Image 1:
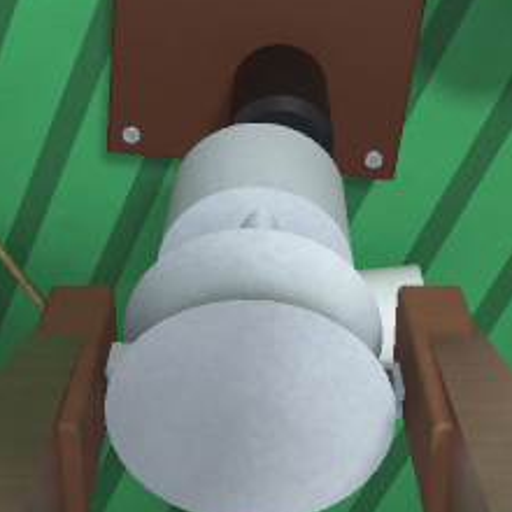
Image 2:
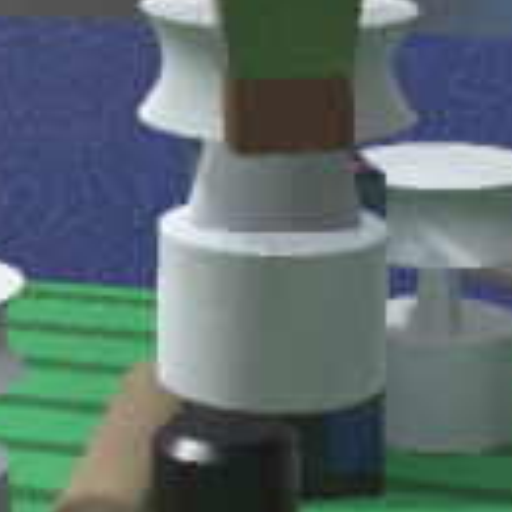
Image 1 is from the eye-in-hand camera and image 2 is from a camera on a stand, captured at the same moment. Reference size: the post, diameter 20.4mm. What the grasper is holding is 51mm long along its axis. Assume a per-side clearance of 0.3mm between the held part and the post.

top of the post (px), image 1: (279, 150)
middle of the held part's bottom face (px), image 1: (258, 198)
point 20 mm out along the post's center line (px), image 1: (279, 207)
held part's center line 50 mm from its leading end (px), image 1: (250, 410)
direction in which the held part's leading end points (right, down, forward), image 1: [0.02, -0.38, 0.92]
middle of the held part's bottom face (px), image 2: (270, 377)
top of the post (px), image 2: (225, 424)
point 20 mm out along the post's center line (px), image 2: (224, 284)
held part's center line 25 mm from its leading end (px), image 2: (274, 199)
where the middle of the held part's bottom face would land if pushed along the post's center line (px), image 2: (270, 432)
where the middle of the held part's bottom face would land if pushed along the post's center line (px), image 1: (259, 176)
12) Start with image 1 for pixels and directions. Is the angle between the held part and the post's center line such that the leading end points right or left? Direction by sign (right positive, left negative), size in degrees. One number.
0
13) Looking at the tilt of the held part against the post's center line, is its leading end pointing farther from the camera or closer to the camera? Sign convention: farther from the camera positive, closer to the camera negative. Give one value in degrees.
-1
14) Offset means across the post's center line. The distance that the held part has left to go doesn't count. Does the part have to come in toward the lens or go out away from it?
in
